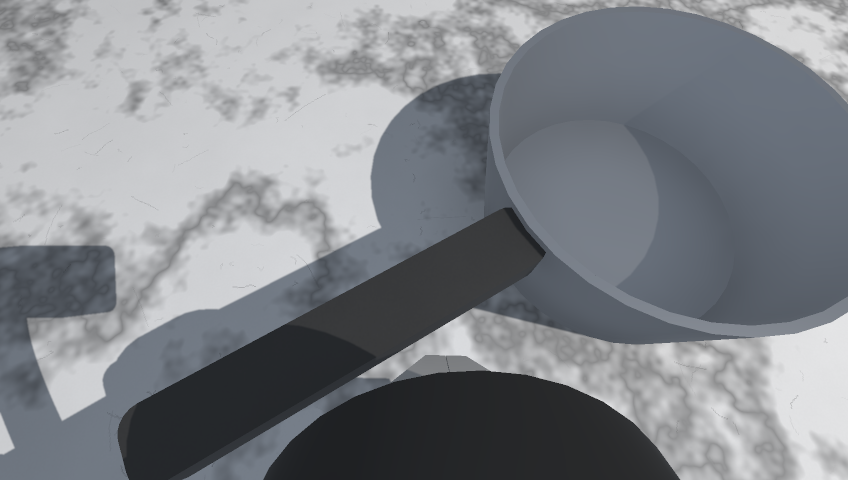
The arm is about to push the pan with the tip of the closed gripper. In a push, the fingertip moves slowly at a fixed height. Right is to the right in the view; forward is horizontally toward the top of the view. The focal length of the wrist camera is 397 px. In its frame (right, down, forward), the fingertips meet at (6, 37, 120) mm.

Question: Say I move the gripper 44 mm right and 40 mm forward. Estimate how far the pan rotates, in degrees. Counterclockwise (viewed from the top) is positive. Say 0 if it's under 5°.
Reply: 0

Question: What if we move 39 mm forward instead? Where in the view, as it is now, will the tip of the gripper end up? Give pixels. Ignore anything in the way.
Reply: (442, 244)
